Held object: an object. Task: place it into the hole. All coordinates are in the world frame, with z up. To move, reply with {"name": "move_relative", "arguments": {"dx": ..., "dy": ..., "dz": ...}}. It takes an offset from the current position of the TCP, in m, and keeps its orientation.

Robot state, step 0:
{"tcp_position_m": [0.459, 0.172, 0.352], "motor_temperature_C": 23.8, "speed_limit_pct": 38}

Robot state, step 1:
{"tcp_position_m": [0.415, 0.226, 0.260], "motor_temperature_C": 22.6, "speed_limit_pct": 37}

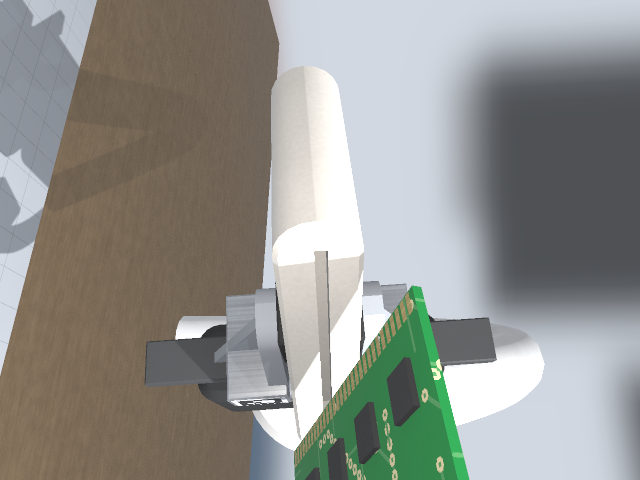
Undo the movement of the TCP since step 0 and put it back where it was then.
{"name": "move_relative", "arguments": {"dx": 0.044, "dy": -0.054, "dz": 0.092}}
